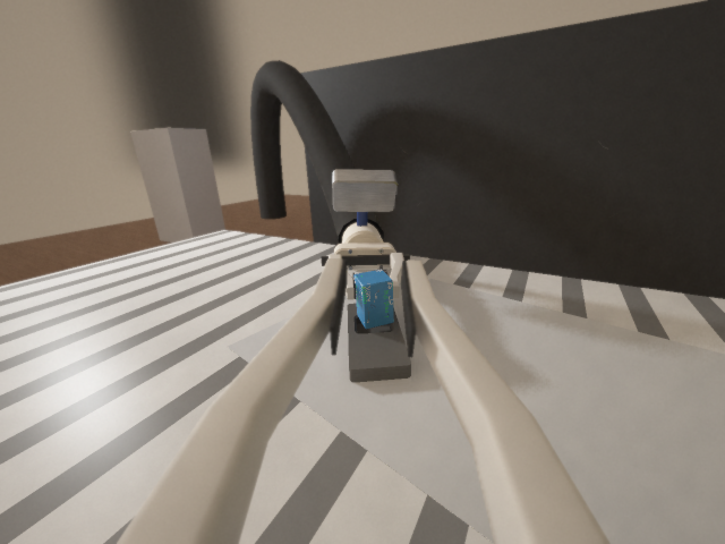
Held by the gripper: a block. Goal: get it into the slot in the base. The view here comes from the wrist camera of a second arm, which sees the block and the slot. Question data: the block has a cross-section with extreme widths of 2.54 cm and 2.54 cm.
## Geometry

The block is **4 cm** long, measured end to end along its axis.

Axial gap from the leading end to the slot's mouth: 2.8 mm
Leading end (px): (375, 318)
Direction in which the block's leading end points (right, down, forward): [0.05, 0.92, 0.39]

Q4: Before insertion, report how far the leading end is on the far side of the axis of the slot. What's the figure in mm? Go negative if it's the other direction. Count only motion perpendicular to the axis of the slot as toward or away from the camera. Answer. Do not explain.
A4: 1.7

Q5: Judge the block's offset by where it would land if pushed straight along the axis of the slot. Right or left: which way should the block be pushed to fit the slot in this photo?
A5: It should be pushed to the left.
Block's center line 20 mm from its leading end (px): (374, 298)
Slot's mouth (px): (373, 322)

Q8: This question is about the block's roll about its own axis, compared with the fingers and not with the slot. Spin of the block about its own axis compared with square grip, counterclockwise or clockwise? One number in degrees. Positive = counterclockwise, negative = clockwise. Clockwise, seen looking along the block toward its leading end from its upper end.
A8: 14

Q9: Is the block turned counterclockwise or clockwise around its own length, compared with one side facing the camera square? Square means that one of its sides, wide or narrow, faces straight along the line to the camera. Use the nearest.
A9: Counterclockwise
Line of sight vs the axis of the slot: 60°
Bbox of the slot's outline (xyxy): [356, 313, 392, 332]
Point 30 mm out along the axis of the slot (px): (372, 290)
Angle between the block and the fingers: 94°
